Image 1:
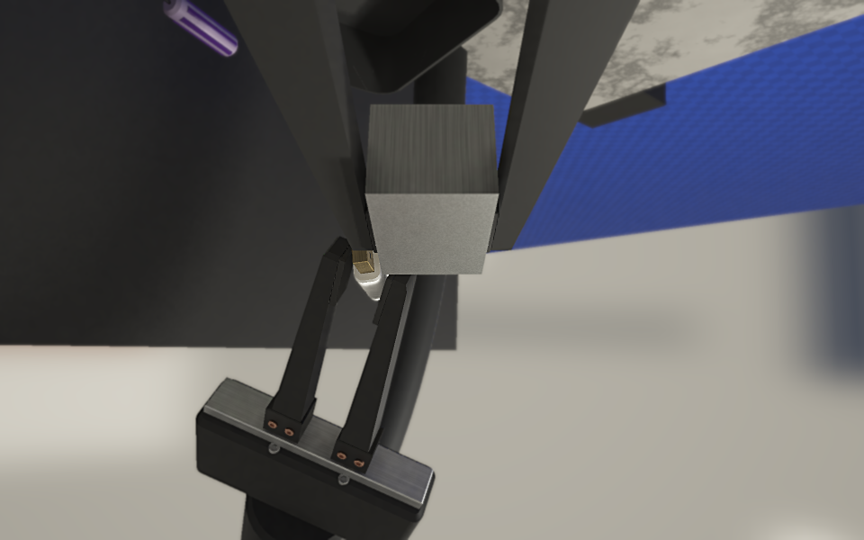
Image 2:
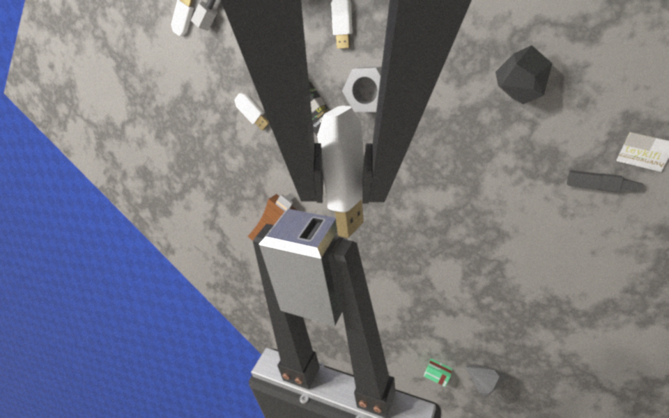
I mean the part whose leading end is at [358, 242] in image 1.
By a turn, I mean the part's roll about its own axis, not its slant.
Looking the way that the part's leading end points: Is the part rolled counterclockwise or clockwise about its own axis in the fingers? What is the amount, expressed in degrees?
31° clockwise
